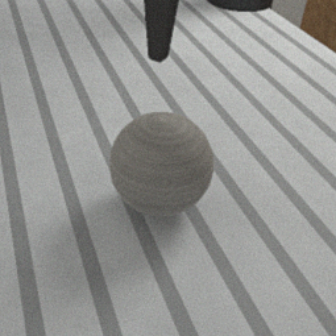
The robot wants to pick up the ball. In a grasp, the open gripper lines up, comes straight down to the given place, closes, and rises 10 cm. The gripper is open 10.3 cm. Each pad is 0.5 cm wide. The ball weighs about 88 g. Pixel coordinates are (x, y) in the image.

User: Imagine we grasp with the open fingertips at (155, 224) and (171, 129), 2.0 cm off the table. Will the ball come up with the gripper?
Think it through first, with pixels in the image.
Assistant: Way in: clear.
The fingers overlap it by 4.5 cm from their tips.
Width at the pads: 6.4 cm
Once gripped, the pads press on it head-on.
Weight: about 88 g
Center of mass: (161, 164), 0.2 cm horizontally from the middle of where it's gripped
The pads can hold that.
Answer: Yes
